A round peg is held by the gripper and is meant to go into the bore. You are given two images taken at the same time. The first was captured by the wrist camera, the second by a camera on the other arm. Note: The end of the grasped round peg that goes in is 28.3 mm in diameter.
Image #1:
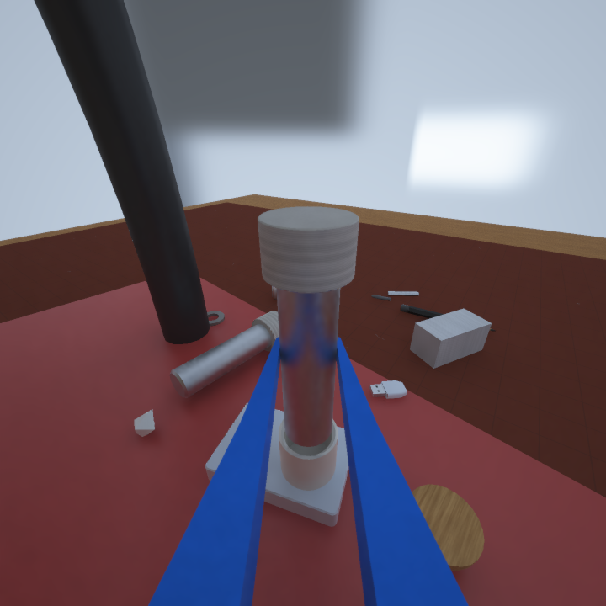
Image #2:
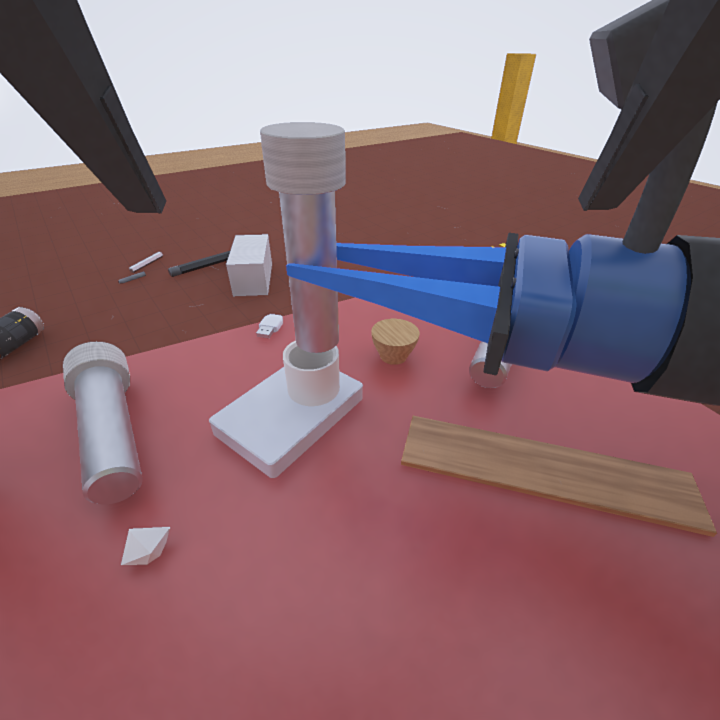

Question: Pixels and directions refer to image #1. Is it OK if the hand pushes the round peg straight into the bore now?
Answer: No. Move the round peg 0.0057 m away from the camera. Then slide it straight in.
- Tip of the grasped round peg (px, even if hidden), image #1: (308, 427)
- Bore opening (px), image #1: (308, 431)
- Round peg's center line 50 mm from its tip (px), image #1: (308, 362)
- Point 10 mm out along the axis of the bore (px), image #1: (308, 420)
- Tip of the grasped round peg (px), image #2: (317, 342)
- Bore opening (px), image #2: (310, 353)
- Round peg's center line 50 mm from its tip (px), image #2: (312, 272)
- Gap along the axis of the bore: 0.0107 m
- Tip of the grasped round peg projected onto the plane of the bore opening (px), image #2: (318, 354)
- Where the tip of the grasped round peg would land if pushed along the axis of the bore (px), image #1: (308, 439)
